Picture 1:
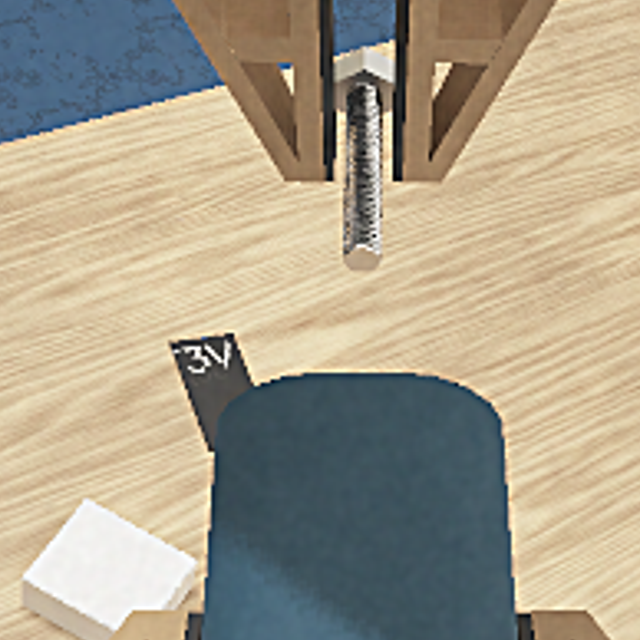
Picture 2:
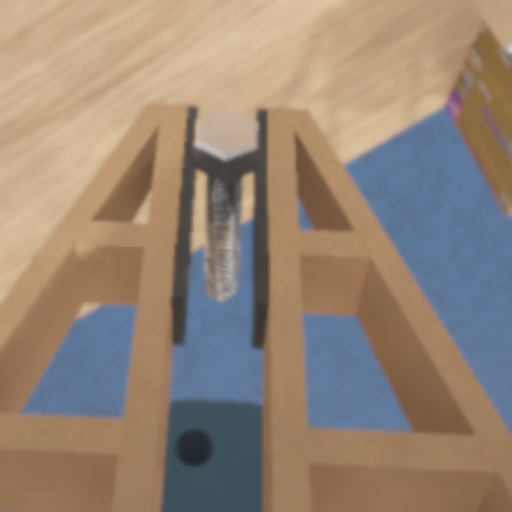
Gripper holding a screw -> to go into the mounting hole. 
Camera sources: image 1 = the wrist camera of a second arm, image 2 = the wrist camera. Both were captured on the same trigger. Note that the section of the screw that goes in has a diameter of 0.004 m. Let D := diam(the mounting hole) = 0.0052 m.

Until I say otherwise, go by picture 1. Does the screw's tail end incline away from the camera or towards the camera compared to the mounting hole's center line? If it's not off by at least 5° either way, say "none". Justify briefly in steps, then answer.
Tip at (362, 260)
20 mm back along its center line: (363, 117)
If it were straight, that would be at (361, 121)
The difference has a component of 4.3 px towards the camera
At about 7.53 px/mm, that's 4.3 / 7.53 = 0.6 mm
Its tail end leans asin(0.6 / 20) = 2° that way, so its tip points away from the camera
=> none
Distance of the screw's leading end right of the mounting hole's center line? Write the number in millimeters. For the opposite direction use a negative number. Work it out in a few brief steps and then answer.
Tip at (362, 260), mounting hole at (327, 448)
Gap along the axis ≈ 27.4 mm
Pushed straight in, it lands at (362, 490)
Its miss has a component of 35.5 px right
Scale that way ≈ 11.59 px/mm
Offset = 35.5 / 11.59 = 3.1 mm
=> 3.1
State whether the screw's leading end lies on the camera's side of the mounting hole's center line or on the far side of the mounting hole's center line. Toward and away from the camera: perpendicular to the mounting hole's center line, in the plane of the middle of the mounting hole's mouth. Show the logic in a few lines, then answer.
Picture 1: tip at (362, 260), mounting hole at (327, 448)
Picture 2: tip at (220, 286), mounting hole at (194, 447)
Let g be the gap along the axis, d the offset away from picture 1's camera, and s the offset to the right in picture 1
s ≈ 3.1 mm
In picture 1 it looks 18.6 mm out along the axis: 0.81 g - 0.58 d + 0.01 s = 18.6
In picture 2 it looks 17.7 mm out along the axis: 0.45 g + 0.89 d - 0.05 s = 17.7
Solving: g = 27.4 mm, d = 6.2 mm
=> Far side
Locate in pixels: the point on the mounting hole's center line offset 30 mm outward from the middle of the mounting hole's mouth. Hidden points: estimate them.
(331, 193)
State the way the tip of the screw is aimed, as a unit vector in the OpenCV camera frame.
[-0.01, 0.87, -0.48]
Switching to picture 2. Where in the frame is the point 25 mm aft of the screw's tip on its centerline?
(226, 145)
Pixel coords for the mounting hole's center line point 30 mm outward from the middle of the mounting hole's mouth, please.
(192, 318)
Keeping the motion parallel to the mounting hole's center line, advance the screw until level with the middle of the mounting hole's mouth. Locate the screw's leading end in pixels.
(218, 404)
